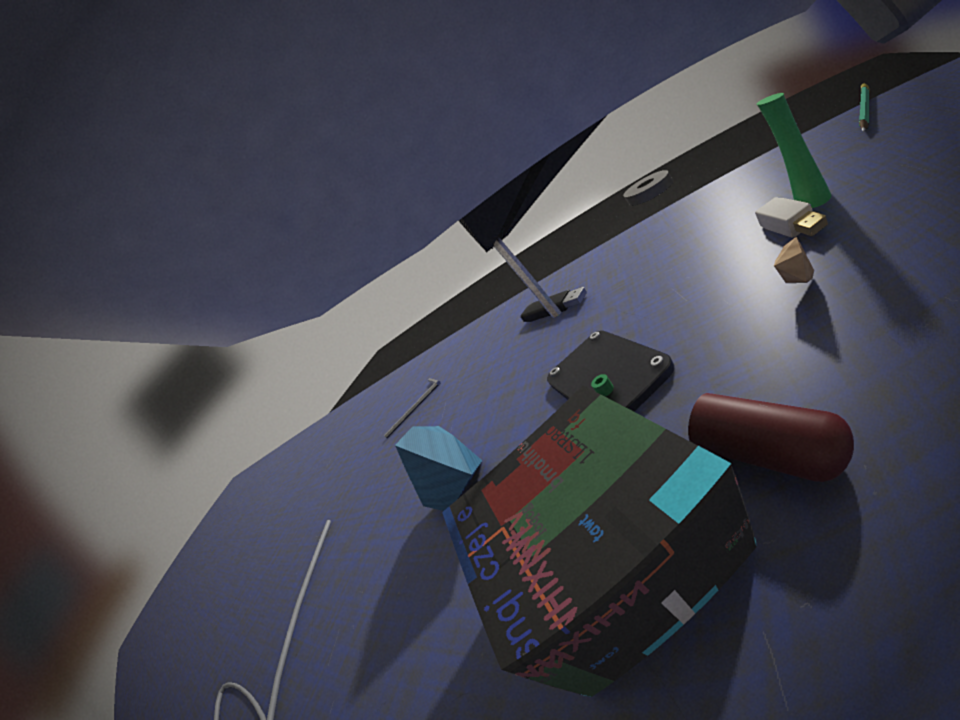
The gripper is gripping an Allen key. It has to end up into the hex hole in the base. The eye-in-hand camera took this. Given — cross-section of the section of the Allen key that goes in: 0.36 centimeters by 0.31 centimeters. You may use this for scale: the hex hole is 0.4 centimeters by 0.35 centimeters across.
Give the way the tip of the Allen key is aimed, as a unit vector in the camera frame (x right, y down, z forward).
[0.65, 0.74, 0.16]

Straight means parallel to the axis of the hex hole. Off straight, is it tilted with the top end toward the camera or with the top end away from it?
Top away

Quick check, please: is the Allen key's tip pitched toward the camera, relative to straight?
Yes

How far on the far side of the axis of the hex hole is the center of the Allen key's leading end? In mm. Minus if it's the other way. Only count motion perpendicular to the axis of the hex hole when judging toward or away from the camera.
0

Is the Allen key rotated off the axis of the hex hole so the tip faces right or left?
right

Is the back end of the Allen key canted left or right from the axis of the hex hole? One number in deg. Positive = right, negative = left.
-3

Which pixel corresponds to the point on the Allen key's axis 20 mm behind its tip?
(519, 269)

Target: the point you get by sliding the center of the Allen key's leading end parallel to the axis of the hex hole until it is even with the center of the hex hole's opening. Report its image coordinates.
(601, 379)

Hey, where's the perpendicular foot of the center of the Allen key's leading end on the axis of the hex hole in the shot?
(554, 317)

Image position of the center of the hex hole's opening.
(599, 380)

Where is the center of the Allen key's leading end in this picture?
(557, 315)

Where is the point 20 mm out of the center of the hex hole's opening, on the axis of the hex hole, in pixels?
(571, 340)

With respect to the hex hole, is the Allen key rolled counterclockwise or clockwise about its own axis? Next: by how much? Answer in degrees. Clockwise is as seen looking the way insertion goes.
Unclear from this view: somewhere between 18 degrees clockwise and 27 degrees counterclockwise. I'd look again from closer, or from another side.
